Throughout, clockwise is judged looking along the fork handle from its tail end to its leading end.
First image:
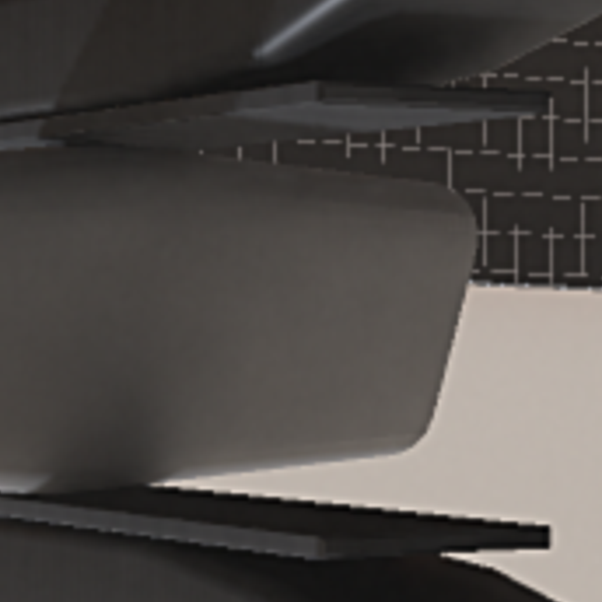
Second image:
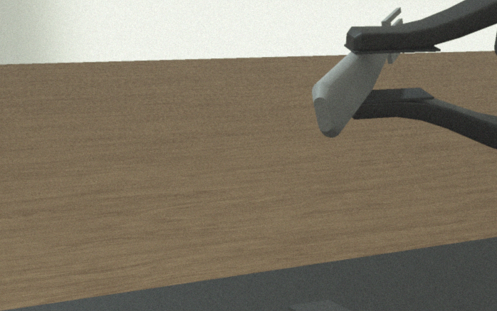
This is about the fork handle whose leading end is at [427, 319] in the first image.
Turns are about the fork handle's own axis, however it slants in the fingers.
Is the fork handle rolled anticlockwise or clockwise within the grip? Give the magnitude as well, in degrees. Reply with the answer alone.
clockwise, 15.1 degrees
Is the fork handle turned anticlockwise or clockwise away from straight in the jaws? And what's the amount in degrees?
clockwise, 15.1 degrees
